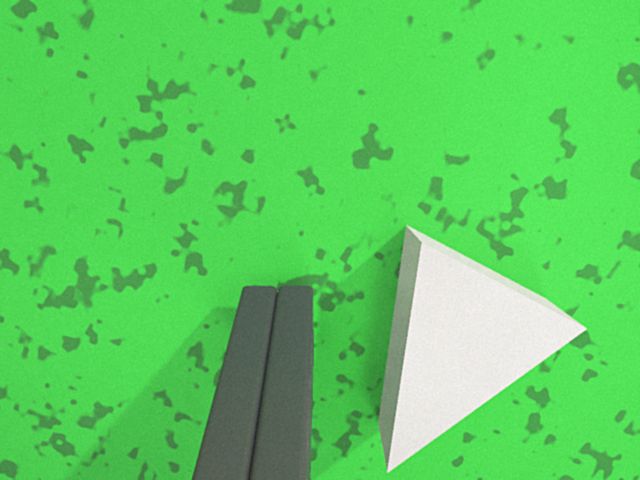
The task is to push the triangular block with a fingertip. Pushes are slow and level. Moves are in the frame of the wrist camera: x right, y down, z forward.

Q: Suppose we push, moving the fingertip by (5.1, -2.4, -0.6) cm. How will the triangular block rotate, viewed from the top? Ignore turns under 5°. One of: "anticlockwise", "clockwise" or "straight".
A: clockwise

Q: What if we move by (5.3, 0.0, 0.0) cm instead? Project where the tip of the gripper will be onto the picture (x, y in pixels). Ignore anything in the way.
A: (519, 322)

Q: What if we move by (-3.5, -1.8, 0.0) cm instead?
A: (119, 241)

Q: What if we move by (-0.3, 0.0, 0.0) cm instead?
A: (263, 322)
